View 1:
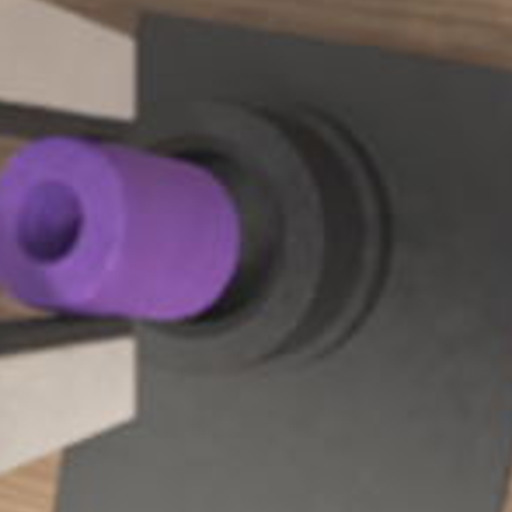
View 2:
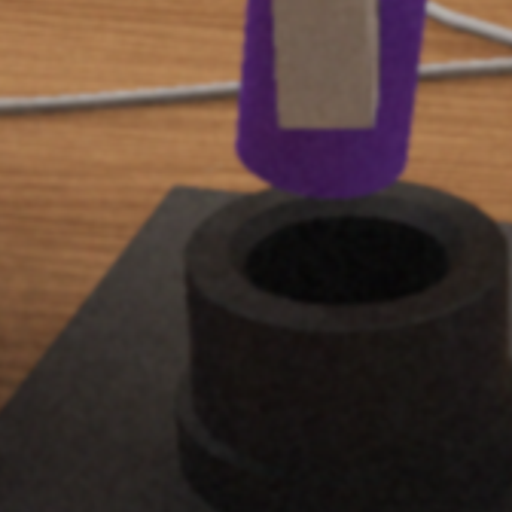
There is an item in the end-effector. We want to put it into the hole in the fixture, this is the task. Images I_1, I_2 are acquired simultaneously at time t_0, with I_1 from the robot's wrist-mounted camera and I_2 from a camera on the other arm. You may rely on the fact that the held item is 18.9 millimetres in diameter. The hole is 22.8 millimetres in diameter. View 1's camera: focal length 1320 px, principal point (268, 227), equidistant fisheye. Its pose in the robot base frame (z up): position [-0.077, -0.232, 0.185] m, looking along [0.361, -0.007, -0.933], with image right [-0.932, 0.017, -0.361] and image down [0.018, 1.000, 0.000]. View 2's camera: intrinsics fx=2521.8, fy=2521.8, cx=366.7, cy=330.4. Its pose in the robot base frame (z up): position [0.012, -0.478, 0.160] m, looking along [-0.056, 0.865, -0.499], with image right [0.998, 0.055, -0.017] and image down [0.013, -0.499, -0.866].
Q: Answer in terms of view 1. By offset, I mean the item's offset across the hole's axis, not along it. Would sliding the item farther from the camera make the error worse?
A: No
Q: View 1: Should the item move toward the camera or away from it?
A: away
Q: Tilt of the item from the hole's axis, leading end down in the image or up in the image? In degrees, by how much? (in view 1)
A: 5° down
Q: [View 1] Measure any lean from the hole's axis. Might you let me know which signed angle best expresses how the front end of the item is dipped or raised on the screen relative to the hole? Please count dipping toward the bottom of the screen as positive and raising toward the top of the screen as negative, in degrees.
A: +5°
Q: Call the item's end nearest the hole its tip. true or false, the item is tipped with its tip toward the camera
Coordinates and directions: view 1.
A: true
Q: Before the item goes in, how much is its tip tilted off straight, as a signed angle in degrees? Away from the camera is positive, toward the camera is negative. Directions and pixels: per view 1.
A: -7°
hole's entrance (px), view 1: (190, 236)
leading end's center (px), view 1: (170, 240)
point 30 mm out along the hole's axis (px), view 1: (76, 238)
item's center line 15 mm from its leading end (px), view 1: (98, 229)
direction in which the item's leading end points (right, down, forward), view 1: [0.47, 0.09, 0.88]
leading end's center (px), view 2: (321, 151)
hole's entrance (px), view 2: (346, 247)
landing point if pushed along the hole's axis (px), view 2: (324, 245)
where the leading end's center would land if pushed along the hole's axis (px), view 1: (208, 239)
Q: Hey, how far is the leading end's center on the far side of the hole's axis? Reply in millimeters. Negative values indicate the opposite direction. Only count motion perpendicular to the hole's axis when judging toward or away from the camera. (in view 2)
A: 1
